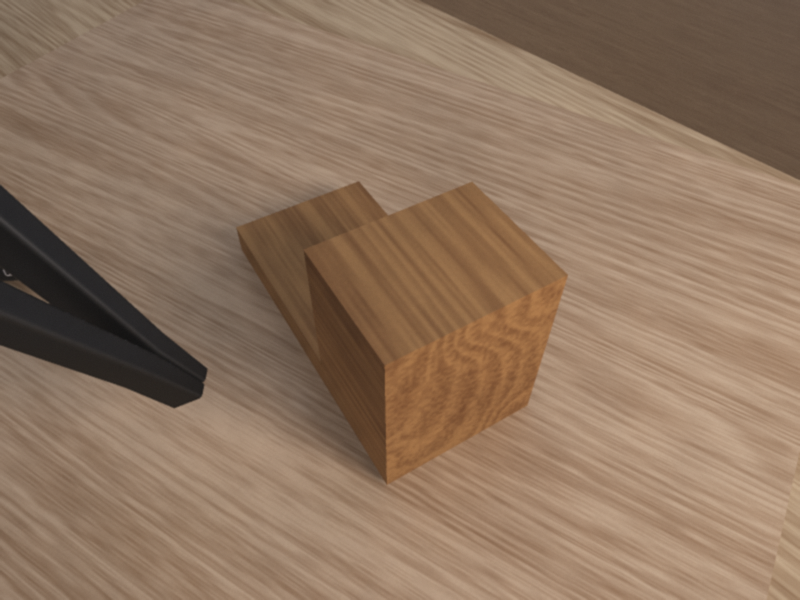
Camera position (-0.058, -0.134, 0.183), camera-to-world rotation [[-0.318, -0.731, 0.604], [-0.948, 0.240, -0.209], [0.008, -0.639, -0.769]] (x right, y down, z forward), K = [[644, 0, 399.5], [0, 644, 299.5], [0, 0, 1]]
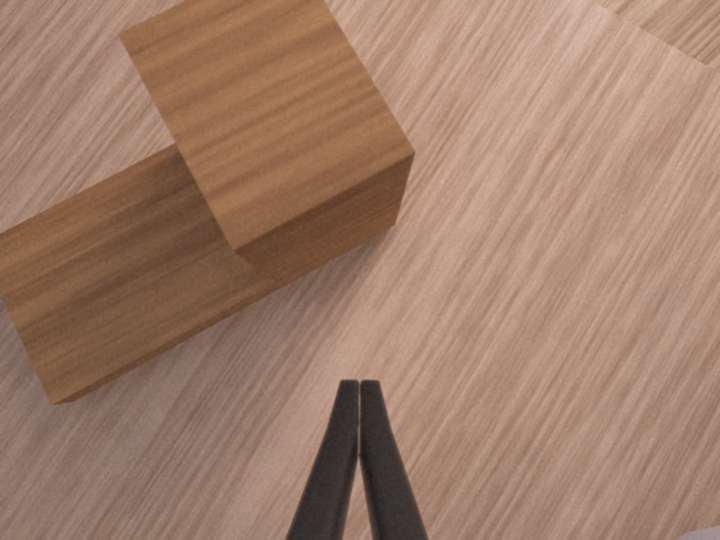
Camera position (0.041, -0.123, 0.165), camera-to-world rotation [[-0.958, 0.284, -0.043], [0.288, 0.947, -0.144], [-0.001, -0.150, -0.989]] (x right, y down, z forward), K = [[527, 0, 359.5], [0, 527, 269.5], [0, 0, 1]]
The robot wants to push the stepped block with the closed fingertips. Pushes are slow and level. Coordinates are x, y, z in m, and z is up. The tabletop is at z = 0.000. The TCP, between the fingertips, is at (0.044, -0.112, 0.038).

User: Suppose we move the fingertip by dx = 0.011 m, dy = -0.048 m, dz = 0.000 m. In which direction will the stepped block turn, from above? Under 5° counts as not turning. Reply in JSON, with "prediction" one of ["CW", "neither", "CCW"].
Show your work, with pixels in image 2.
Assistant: The push goes from (359, 398) to (263, 221).
In image 2, it goes mostly up.
The center of mass is at (243, 182). Projected to the push's height, it's at (232, 166).
The push's line passes through the center of mass.
Pushing up, through the center of mass, slides it with almost no turn.
Answer: {"prediction": "neither"}
